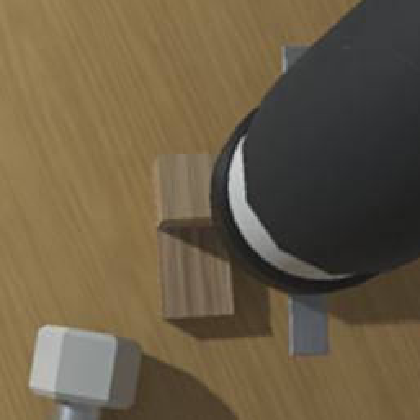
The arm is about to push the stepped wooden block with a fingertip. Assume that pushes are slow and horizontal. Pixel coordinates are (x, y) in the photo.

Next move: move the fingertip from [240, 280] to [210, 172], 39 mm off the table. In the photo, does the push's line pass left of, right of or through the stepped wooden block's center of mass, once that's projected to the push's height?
Right of it

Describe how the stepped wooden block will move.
It slides, and turns counterclockwise by about 35° (seen from above).
